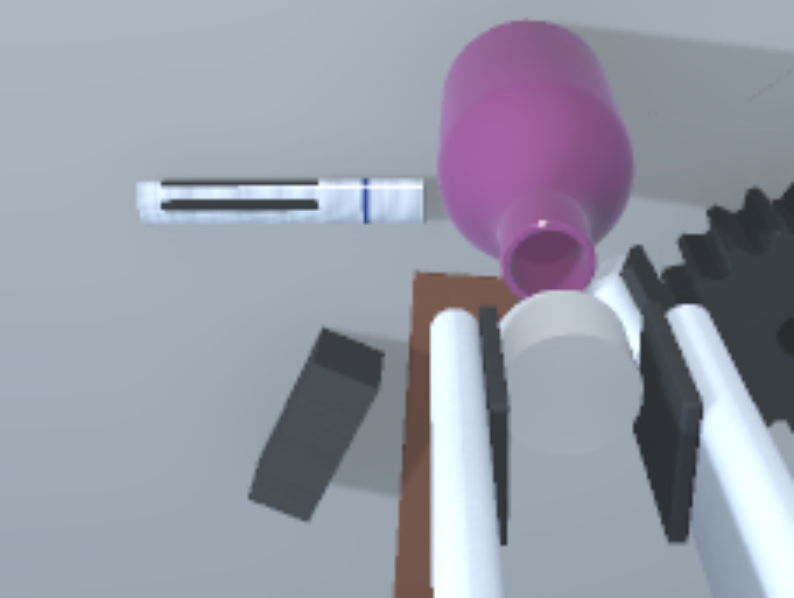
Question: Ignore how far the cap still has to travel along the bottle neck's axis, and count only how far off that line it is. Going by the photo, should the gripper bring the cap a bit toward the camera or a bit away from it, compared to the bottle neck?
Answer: A bit toward the camera, 5.7 mm.
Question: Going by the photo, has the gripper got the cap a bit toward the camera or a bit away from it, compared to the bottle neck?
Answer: A bit away from the camera, 5.7 mm.
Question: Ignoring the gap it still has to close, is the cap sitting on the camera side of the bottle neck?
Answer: No
